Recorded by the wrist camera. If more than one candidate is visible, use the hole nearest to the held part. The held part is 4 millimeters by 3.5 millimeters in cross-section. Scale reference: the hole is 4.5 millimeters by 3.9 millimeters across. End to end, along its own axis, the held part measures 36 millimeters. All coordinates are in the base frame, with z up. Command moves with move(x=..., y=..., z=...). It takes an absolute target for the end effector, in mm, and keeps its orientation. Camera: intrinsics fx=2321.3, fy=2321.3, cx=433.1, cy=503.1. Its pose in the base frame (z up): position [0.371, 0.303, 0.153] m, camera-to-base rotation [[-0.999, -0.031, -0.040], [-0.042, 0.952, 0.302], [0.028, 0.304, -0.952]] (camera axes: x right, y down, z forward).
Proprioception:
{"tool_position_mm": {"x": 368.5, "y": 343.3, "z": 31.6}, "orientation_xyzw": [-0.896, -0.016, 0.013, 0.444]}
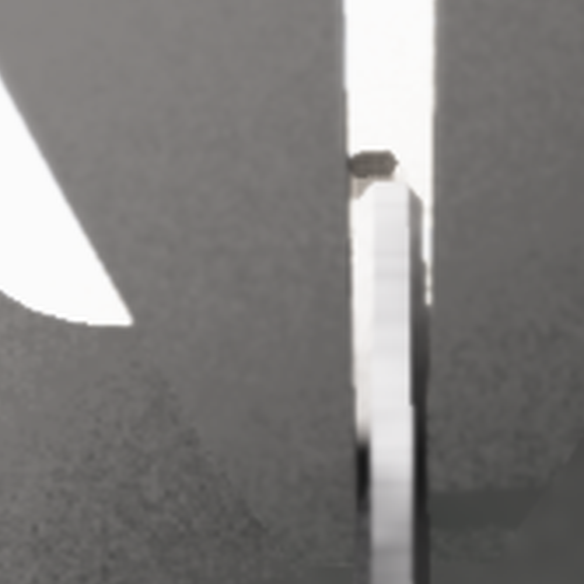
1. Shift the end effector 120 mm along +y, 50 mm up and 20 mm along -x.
move(x=348.5, y=463.3, z=81.6)

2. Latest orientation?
[-0.896, -0.016, 0.013, 0.444]
